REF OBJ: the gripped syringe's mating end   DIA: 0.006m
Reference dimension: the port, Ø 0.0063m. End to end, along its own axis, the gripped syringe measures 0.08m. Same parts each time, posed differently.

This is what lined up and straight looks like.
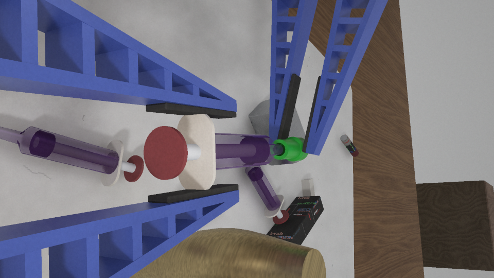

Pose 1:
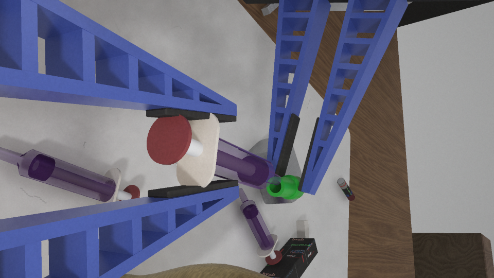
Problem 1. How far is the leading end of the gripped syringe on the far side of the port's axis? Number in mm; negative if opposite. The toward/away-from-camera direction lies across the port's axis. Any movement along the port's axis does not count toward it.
-2.1

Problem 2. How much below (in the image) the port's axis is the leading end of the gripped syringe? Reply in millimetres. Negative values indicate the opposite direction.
-3.1

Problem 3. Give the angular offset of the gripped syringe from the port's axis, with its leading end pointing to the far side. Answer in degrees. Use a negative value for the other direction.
0

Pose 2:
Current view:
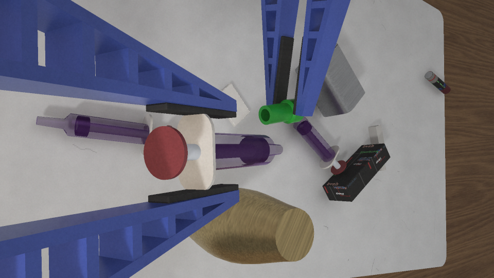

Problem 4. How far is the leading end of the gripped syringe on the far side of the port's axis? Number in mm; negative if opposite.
-8.5

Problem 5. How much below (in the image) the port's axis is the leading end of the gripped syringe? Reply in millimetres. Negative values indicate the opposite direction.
+17.6

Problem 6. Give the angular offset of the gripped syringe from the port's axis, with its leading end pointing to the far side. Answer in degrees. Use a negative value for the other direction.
+20
